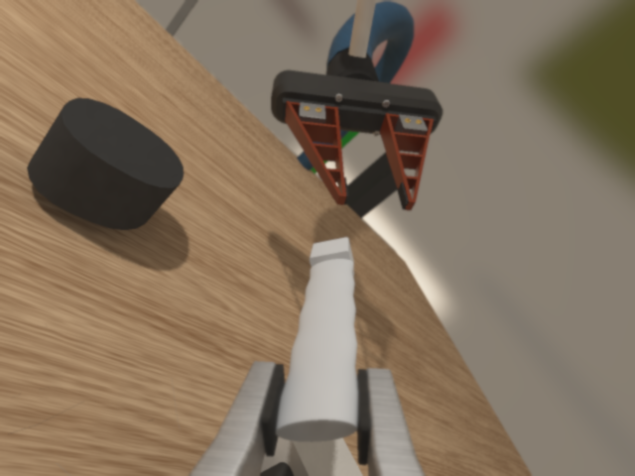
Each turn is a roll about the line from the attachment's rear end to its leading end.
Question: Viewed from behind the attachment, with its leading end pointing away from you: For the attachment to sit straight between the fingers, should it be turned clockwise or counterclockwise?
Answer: Clockwise
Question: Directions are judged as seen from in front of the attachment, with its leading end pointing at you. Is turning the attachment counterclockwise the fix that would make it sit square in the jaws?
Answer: Yes
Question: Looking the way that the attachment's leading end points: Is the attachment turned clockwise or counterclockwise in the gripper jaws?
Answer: Counterclockwise
